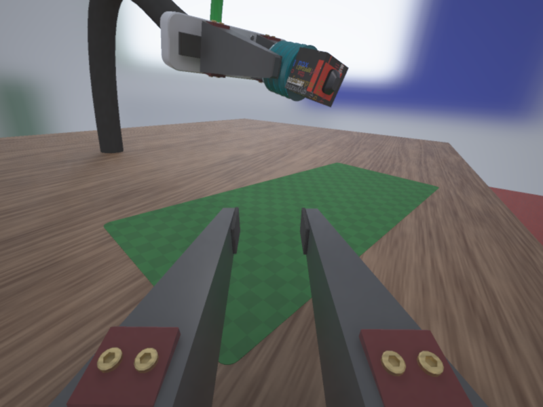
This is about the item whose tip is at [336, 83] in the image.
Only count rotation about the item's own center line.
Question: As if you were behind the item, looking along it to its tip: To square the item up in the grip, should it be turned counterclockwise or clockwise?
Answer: clockwise
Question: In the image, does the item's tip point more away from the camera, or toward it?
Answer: toward
